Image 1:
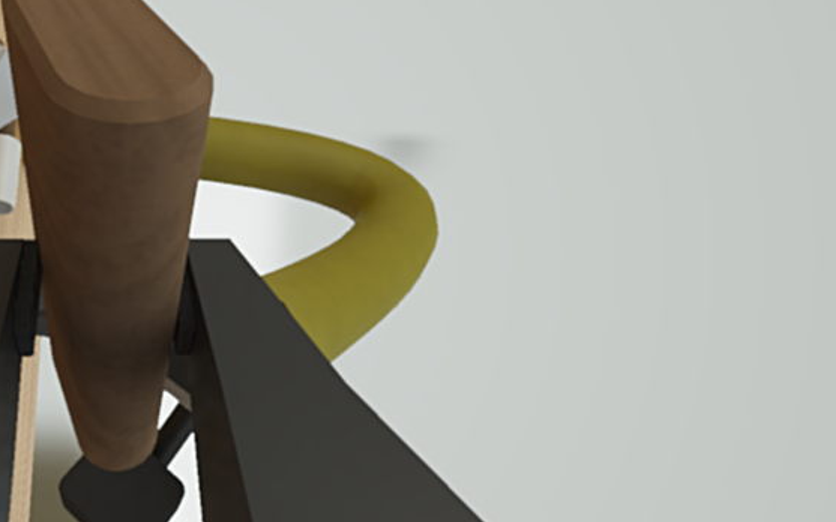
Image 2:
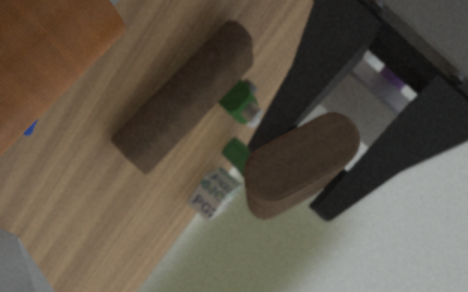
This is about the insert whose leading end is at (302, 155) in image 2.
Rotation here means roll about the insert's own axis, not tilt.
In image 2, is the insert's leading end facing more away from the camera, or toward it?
Toward
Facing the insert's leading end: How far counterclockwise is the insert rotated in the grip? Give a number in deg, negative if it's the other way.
-18.4
